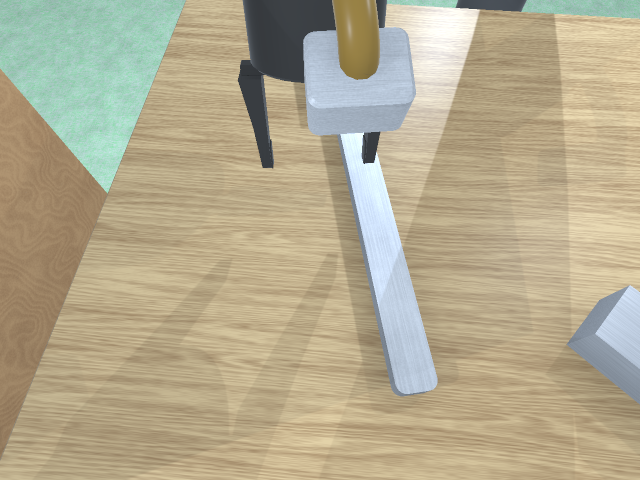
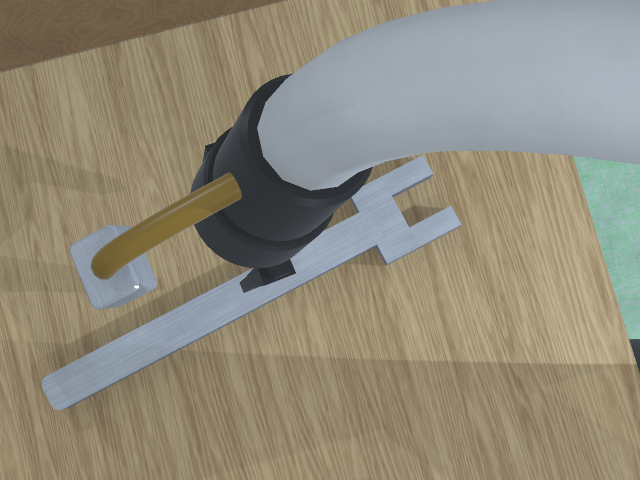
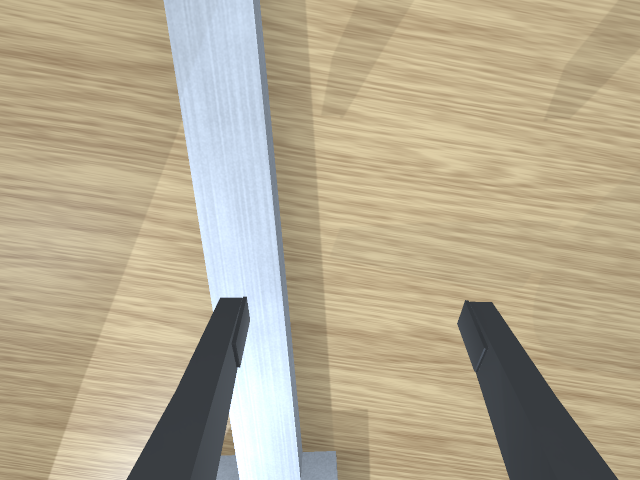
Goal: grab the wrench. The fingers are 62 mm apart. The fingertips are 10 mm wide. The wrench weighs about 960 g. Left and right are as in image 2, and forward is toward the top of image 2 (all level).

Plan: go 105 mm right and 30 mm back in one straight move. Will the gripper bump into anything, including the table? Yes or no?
No
